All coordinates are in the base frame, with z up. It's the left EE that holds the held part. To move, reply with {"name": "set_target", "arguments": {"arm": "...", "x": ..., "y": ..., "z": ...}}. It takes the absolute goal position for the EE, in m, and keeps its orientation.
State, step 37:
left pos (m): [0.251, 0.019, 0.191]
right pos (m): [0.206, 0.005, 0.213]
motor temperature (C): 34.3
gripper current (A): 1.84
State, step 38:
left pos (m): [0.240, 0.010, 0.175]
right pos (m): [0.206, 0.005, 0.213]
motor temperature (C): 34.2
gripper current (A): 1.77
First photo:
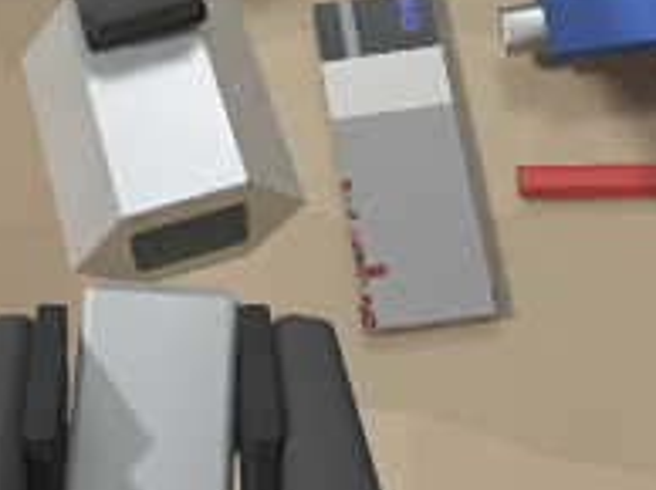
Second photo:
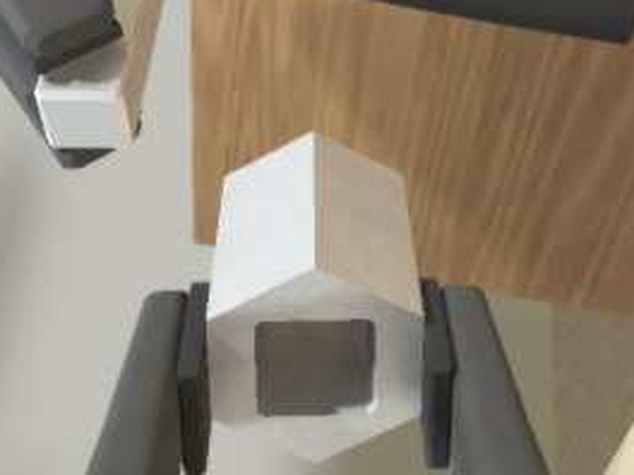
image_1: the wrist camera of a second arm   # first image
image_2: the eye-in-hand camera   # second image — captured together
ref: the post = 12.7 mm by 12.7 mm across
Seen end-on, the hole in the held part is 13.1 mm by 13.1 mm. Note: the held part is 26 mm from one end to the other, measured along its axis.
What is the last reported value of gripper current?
1.77 A

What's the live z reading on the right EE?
0.213 m

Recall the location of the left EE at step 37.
[0.251, 0.019, 0.191]
